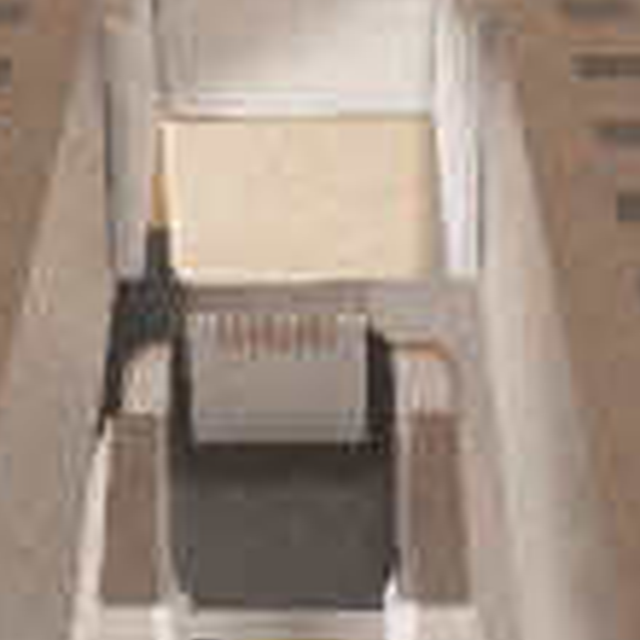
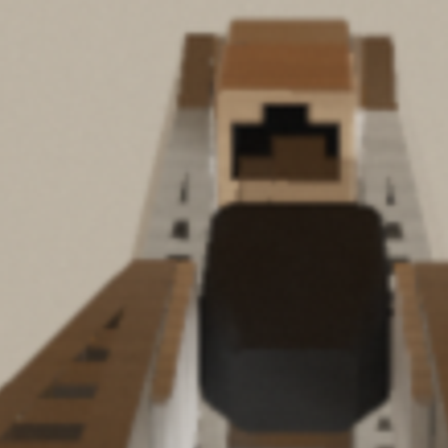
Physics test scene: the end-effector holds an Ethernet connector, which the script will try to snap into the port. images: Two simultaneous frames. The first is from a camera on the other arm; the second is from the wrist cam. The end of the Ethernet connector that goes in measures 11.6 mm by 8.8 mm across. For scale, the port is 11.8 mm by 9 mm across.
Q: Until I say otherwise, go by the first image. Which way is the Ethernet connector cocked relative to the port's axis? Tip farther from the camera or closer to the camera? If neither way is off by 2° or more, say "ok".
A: Farther

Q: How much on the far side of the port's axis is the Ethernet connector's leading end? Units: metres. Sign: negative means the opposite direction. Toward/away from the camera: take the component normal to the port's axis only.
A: 0.0000

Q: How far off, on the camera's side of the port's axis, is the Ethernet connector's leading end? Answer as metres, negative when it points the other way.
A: 0.0000

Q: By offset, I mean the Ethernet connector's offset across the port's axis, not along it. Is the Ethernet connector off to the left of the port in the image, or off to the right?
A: It's off to the left.

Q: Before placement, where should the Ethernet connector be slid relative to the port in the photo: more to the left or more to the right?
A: It should be slid more to the right.
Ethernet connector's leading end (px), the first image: [277, 265]
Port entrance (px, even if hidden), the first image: [299, 177]
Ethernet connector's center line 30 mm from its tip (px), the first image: [284, 518]
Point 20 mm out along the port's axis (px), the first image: [302, 351]
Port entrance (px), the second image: [285, 152]
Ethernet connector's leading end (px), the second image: [298, 187]
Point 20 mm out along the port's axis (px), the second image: [281, 230]
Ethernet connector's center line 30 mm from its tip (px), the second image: [294, 350]
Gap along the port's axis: 0.0095 m
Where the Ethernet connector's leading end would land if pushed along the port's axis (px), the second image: [299, 152]
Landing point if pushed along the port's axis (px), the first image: [274, 178]

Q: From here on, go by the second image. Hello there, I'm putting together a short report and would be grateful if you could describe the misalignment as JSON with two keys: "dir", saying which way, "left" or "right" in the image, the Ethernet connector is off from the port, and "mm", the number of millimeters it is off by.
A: {"dir": "right", "mm": 1.5}

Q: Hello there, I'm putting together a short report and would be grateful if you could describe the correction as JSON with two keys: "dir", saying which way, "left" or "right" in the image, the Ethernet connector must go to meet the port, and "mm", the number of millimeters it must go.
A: {"dir": "left", "mm": 1.5}
